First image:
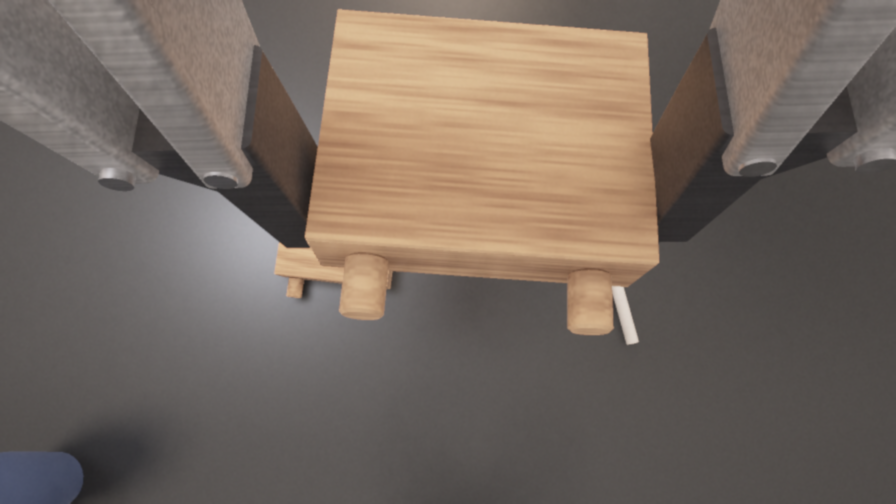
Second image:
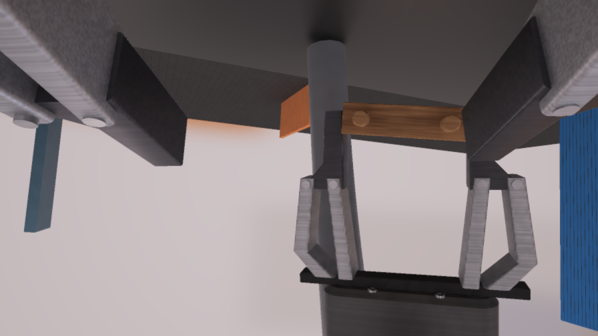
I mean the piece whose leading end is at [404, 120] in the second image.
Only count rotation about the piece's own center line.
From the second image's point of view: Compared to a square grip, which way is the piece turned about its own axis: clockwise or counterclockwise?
clockwise
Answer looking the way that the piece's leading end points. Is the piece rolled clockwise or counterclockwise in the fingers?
counterclockwise
